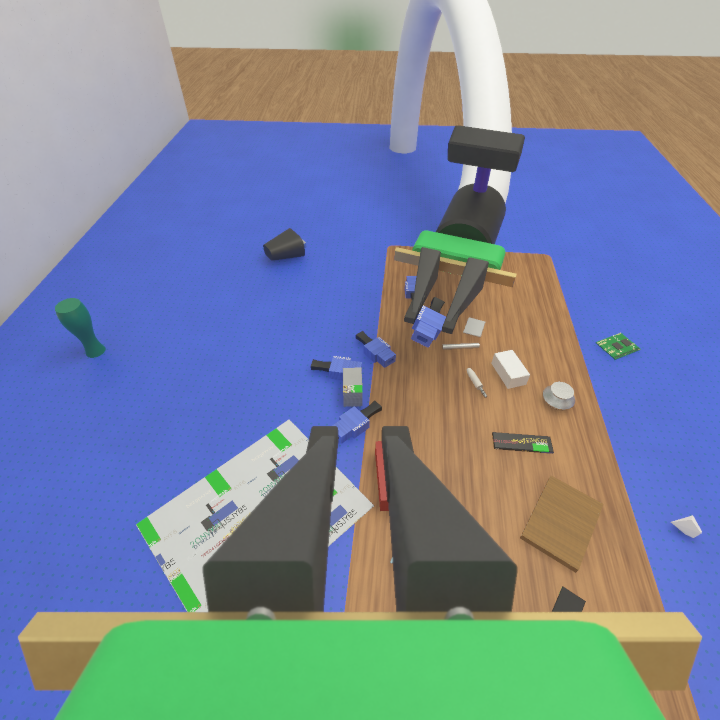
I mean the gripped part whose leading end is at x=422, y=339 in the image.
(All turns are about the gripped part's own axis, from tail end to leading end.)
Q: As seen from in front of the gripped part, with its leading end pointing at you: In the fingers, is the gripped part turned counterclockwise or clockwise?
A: Clockwise
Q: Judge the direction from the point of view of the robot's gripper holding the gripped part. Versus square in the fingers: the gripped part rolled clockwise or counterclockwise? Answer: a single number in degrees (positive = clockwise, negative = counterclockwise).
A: -16.4
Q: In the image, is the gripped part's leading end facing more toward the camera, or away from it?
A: Toward
